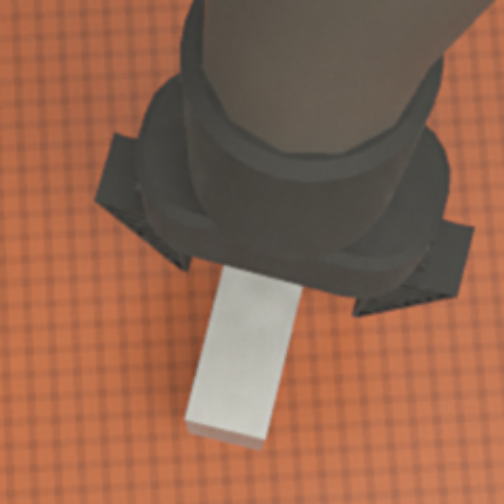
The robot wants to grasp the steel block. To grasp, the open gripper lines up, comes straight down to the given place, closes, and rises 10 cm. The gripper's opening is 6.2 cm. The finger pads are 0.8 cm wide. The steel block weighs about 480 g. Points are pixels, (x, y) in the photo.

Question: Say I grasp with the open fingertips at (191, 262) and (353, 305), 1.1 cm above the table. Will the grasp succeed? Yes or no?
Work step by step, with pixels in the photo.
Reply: Way in: clear.
The fingers overlap it by 2.7 cm from their tips.
Width at the pads: 2.7 cm
Once gripped, the pads press on it head-on.
Weight: about 480 g
Center of mass: (244, 358), 2.9 cm horizontally from the middle of where it's gripped
The pads can hold that.
Answer: Yes
